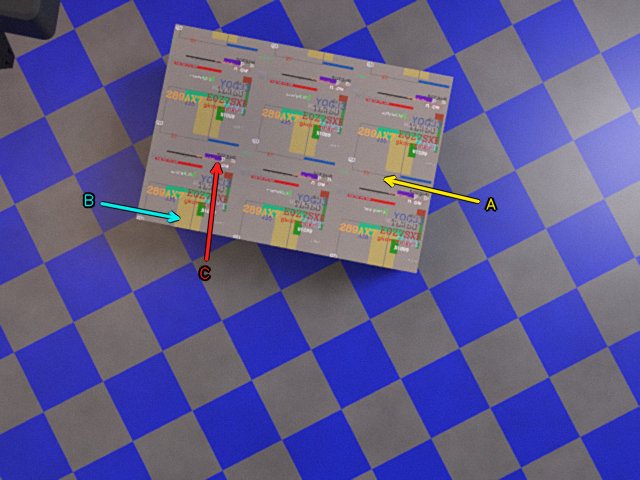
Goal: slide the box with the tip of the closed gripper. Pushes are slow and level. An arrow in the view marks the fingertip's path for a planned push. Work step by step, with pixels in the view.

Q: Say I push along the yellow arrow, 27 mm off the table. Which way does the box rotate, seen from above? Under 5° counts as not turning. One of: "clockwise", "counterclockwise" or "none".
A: Center of mass: (297, 156)
Path: (478, 201) to (385, 179)
The line of the push goes through the center of mass.
That leaves almost no lever to turn it.
Answer: none
